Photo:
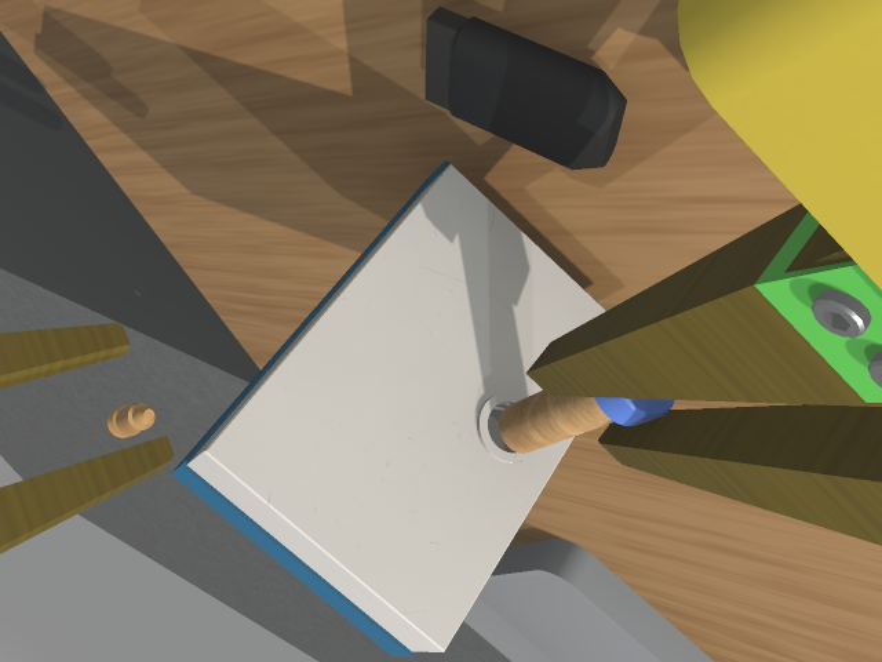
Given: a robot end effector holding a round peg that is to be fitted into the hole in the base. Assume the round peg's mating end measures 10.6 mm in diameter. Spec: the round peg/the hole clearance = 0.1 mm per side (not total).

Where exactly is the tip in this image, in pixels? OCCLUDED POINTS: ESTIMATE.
(517, 429)

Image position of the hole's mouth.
(510, 427)

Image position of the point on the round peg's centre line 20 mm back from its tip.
(576, 405)

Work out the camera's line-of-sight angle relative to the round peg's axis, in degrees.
37°

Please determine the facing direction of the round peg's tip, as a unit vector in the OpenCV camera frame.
[-0.50, 0.31, 0.81]

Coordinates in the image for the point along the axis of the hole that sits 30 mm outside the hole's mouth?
(593, 395)

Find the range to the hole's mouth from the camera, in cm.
19.5 cm

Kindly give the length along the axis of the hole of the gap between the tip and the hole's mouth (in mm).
0.5 mm

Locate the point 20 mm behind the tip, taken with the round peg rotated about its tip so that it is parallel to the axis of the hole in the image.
(570, 409)

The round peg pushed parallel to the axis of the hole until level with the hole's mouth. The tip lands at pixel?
(516, 429)

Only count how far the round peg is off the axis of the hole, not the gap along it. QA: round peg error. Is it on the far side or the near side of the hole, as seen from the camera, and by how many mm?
Far side, 1.0 mm

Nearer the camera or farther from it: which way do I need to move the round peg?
Nearer the camera.

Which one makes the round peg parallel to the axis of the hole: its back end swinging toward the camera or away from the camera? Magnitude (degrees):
Toward, 5°

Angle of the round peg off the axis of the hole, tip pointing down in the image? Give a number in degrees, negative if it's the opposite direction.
1
